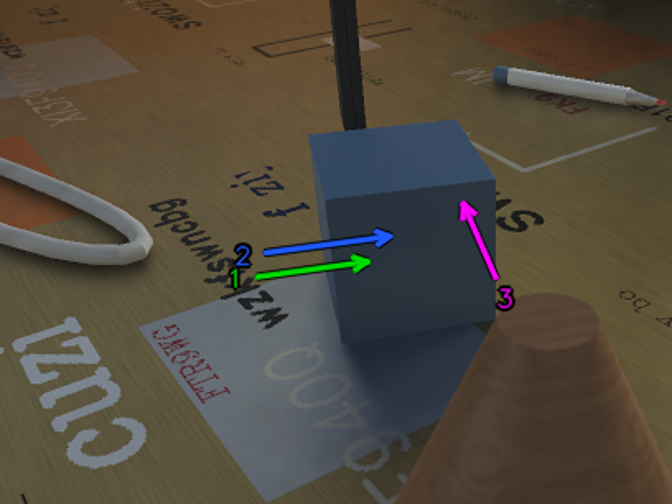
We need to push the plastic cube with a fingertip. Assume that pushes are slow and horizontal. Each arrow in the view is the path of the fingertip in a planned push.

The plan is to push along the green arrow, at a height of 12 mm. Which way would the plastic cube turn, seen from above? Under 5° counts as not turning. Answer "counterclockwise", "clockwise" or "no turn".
no turn
